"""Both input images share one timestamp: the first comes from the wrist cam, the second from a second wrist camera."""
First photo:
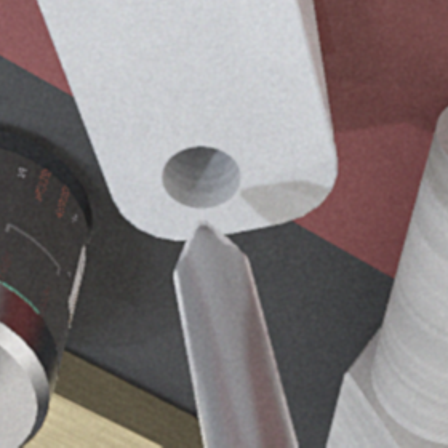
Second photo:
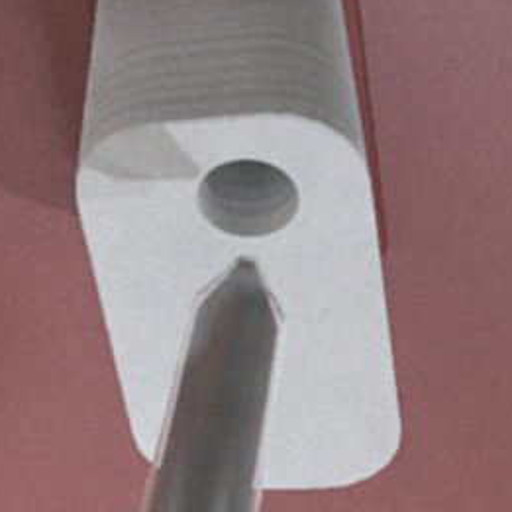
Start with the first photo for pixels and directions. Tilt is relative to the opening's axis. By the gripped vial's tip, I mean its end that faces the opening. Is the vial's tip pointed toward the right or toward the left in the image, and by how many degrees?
Toward the left, 9°

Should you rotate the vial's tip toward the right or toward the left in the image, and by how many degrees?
Toward the right, 9°

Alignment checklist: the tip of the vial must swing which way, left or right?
right
